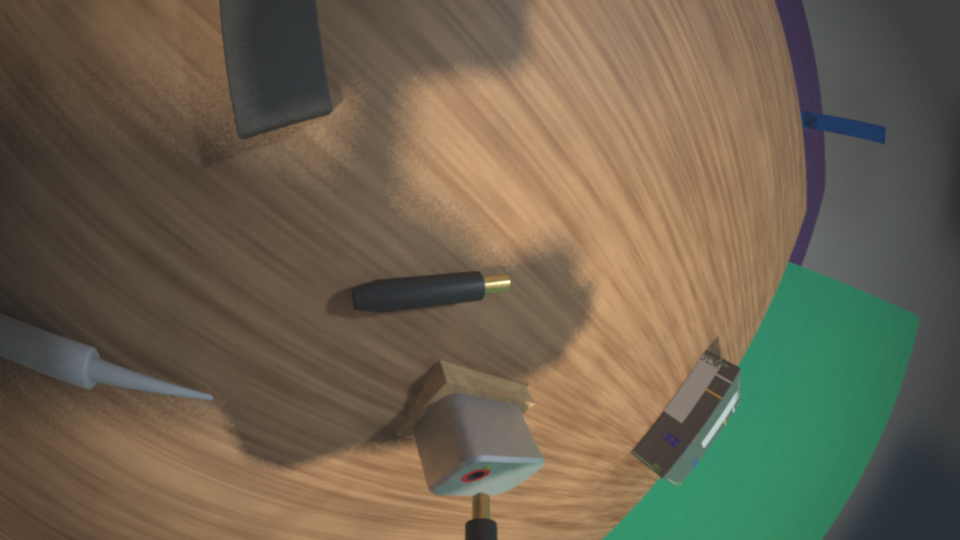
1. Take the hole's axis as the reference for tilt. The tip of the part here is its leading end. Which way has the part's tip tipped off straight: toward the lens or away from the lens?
Away from the lens, by 15°.

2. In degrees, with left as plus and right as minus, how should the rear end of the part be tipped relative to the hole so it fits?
-16°
